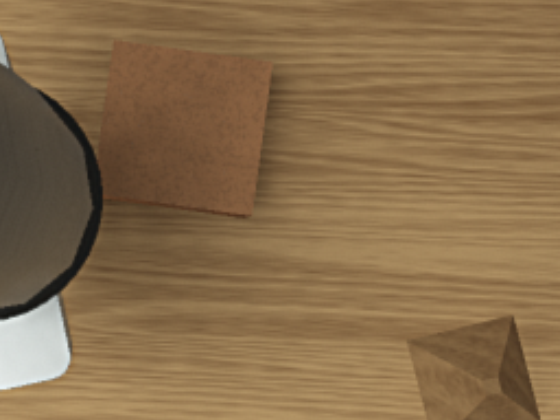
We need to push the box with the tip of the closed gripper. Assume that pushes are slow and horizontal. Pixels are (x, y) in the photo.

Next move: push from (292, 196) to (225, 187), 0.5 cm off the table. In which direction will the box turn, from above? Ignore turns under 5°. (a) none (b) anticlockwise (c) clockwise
c
